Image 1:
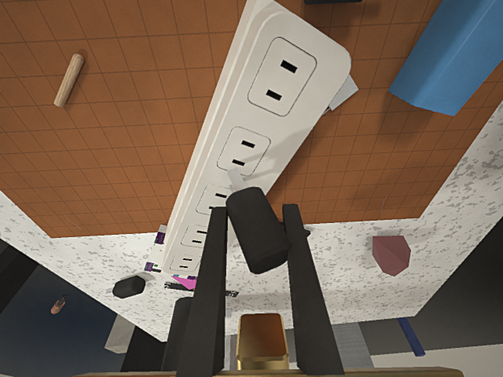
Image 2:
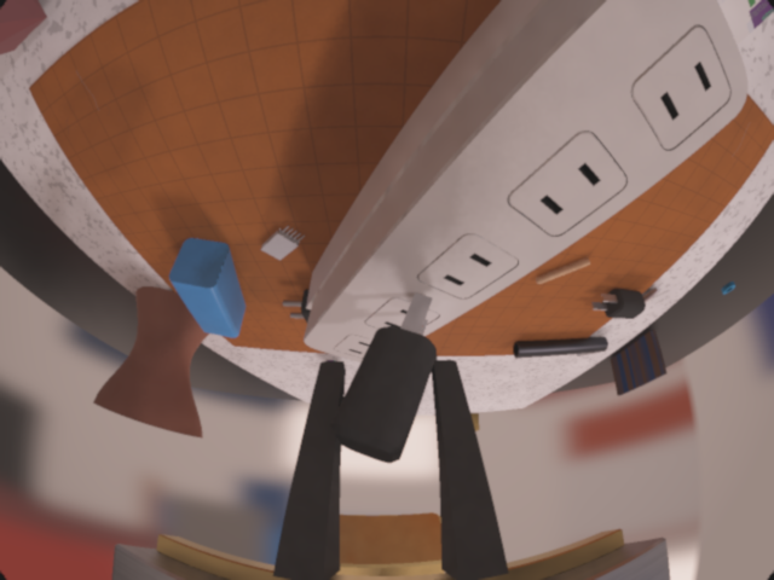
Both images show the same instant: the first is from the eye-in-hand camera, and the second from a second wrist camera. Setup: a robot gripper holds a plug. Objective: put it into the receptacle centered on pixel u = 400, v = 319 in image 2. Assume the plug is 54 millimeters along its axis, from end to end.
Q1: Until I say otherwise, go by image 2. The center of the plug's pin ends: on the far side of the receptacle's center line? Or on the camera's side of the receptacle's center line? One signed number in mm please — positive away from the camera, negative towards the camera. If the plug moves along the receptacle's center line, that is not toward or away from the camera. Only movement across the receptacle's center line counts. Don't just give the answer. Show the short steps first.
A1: Image 2: leading end at [421, 307], receptacle at [400, 319]
Image 1: leading end at [232, 177], receptacle at [243, 153]
Let g be the gap along the axis, d the offset away from image 2's camera, and s the offset to the right in image 2
s ≈ 7.8 mm
In image 2 it looks -4.9 mm out along the axis: 0.88 g + 0.47 d - 0.02 s = -4.9
In image 1 it looks 12.2 mm out along the axis: 0.56 g - 0.83 d - 0.03 s = 12.2
Solving: g = 1.9 mm, d = -13.7 mm
Answer: -13.7
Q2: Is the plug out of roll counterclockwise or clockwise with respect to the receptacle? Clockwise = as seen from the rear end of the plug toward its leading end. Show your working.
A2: Across its leading end, its midline runs from [413, 305] to [430, 310]
Matched to the receptacle, that would run from [415, 302] to [428, 312]
So it's rolled about 30° counterclockwise
Answer: Counterclockwise
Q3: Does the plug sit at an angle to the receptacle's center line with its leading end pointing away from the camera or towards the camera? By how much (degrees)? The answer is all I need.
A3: Away, 9°
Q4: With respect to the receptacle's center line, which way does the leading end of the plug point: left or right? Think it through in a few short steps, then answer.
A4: Leading end at [421, 307]
50 mm back along its center line: [369, 438]
If it were straight, that would be at [411, 451]
The difference has a component of 43.1 px left
At about 3.52 px/mm, that's 43.1 / 3.52 = 12.2 mm
Its rear end leans asin(12.2 / 50) = 14° that way, so its leading end points right
Answer: Right
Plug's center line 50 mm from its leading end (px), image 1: [268, 255]
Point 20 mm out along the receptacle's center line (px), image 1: [247, 177]
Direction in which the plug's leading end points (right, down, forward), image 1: [-0.37, -0.73, 0.58]
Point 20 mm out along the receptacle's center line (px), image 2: [396, 366]
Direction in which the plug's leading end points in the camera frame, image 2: [0.35, -0.69, 0.64]
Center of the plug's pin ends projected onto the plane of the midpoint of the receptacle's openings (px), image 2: [422, 303]
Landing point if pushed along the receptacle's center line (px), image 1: [232, 175]
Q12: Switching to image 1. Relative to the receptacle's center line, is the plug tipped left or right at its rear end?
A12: Right
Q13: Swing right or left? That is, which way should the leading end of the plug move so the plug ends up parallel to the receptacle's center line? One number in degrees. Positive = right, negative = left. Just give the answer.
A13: +14
